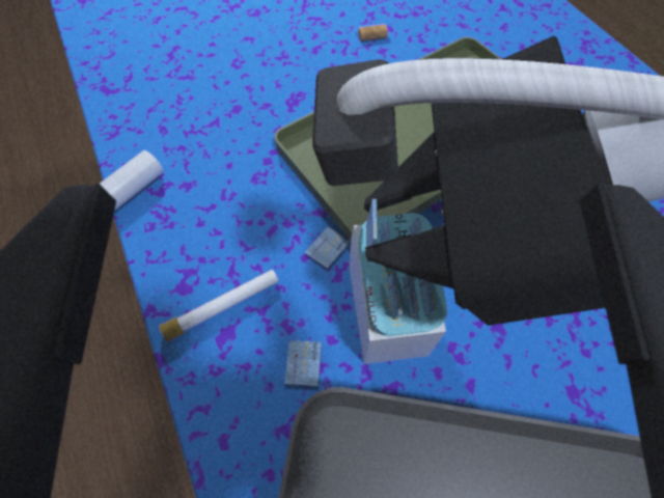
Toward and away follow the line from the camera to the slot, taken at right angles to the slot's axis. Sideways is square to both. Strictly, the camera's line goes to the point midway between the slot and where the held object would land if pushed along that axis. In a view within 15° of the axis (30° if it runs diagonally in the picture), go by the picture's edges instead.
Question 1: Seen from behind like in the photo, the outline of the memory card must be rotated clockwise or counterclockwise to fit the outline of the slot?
counterclockwise
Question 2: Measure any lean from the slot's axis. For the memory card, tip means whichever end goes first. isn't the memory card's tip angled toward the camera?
yes
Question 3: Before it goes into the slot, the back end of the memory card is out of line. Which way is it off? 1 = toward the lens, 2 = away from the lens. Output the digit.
2
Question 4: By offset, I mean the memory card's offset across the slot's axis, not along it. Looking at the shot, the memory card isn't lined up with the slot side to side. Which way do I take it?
Right
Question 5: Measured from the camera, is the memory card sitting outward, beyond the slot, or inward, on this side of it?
Inward
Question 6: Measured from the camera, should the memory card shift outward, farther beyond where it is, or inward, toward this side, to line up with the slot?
Outward
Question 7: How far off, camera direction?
11 mm too close to the camera.
